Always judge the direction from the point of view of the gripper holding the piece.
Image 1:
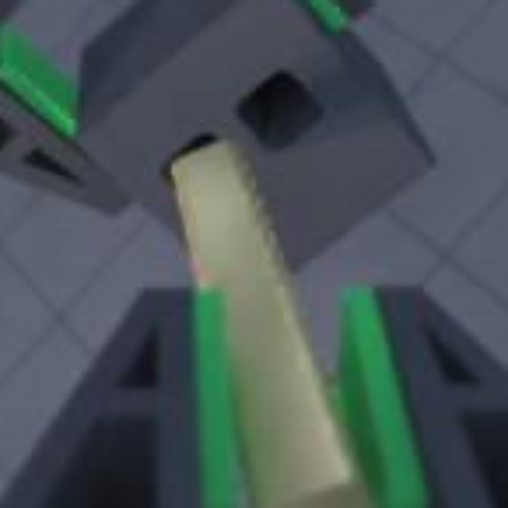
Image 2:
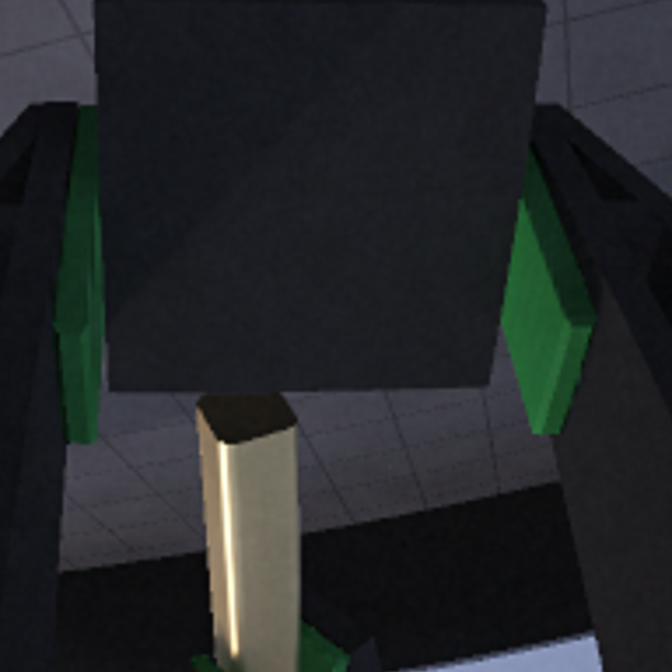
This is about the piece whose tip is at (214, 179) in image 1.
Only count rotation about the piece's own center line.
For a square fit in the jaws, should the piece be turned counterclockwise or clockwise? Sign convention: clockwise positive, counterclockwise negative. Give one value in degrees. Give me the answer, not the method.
+22.3
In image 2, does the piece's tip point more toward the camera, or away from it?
Toward
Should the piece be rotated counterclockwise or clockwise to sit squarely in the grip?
Clockwise
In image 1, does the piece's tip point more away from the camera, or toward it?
Away
